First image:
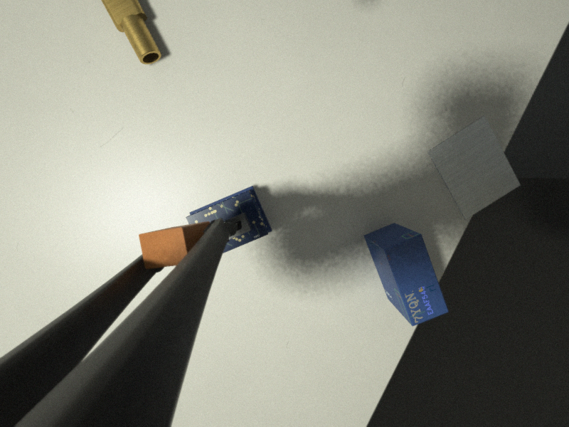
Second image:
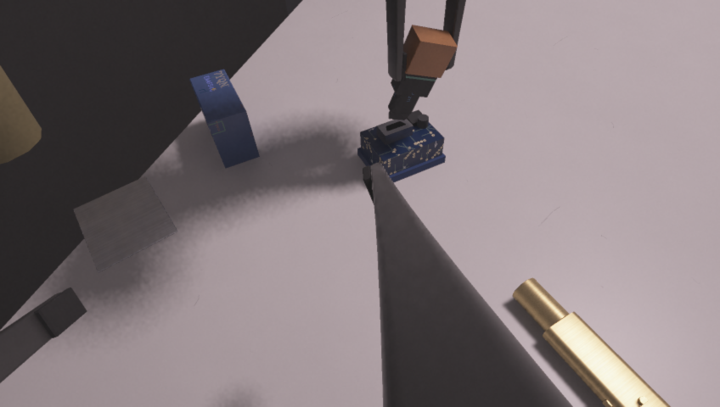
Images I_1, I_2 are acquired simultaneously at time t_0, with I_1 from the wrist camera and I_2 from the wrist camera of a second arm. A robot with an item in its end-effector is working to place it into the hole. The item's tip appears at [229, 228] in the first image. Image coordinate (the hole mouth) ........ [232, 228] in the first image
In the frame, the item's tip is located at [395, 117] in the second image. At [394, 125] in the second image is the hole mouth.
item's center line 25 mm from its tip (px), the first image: [205, 235]
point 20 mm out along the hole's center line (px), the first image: [226, 235]
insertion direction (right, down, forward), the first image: [-0.03, -0.14, 0.99]
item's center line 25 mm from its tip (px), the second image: [411, 83]
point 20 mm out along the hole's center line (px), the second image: [395, 98]
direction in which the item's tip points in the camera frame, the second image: [-0.30, 0.61, 0.73]
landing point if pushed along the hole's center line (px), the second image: [395, 127]
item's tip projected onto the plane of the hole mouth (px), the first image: [231, 225]
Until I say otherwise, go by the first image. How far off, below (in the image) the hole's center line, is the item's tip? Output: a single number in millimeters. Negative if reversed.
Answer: -1.6
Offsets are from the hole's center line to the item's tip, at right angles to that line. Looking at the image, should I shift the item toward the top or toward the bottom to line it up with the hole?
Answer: Shift it toward the bottom of the image.
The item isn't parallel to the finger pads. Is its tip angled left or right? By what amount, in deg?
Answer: 12° right
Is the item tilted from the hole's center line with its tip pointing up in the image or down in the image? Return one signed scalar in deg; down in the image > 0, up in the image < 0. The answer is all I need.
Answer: 2
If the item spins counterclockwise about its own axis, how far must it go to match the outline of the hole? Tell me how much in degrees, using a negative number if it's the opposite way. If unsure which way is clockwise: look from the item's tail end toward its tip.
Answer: 12
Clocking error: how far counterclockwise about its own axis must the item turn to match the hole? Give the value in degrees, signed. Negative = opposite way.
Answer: 12
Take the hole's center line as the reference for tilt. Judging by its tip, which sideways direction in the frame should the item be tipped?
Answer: Left
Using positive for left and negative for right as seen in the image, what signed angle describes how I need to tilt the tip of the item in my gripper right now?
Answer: 19°
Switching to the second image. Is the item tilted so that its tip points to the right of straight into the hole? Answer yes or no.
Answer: no
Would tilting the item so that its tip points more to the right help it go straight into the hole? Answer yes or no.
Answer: yes
